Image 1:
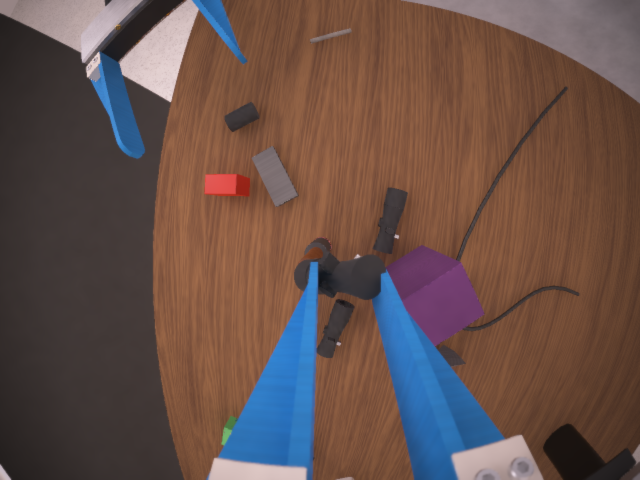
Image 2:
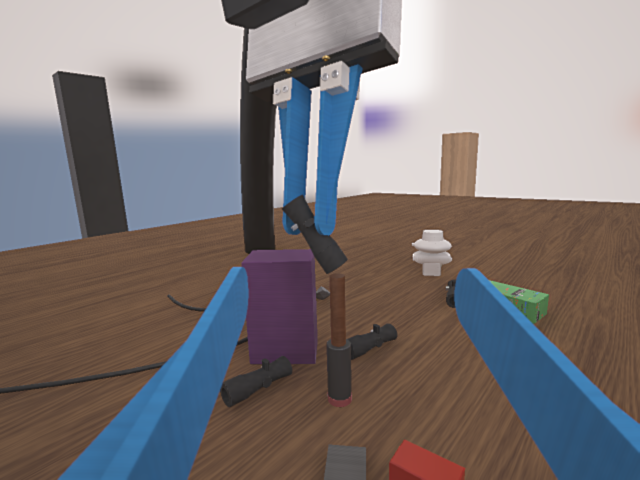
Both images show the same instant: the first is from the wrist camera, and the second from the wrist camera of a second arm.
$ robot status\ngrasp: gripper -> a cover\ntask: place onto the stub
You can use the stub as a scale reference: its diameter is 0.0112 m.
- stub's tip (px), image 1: (306, 267)
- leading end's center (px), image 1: (309, 275)
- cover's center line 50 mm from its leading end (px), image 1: (358, 276)
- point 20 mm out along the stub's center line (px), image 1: (300, 274)
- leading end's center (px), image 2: (337, 266)
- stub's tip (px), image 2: (337, 275)
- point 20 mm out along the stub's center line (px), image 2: (336, 248)
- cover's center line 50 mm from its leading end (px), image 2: (298, 210)
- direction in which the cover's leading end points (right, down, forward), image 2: [0.57, 0.82, 0.04]
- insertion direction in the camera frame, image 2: [0.03, 0.98, 0.22]
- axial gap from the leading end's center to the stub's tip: 5.4 mm
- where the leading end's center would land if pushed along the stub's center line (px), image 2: (337, 273)
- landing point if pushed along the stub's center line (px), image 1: (310, 273)
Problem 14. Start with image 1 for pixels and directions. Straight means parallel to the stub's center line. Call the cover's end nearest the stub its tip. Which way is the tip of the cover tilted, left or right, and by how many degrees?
Left, 32 degrees
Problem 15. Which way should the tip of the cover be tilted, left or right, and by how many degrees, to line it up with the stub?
Right, 32 degrees
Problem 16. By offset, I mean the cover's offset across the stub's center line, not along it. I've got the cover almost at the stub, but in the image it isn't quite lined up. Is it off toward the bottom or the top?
bottom
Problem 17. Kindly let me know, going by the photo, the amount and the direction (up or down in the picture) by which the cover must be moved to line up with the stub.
Up, 4.1 mm
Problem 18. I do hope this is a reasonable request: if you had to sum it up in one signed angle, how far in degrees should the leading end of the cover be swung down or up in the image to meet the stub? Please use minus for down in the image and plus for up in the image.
+11°
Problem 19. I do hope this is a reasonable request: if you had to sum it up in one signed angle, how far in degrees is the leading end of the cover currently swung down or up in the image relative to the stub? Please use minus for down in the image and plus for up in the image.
-11°
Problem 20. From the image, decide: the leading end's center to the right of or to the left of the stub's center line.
right
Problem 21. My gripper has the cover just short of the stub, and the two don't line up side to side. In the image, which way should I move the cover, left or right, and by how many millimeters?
Left, 2.3 mm
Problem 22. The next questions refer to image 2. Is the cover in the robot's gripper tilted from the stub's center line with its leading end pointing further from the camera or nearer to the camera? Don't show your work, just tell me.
nearer
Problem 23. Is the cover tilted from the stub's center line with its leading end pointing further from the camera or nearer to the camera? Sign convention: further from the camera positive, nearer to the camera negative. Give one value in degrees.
-8
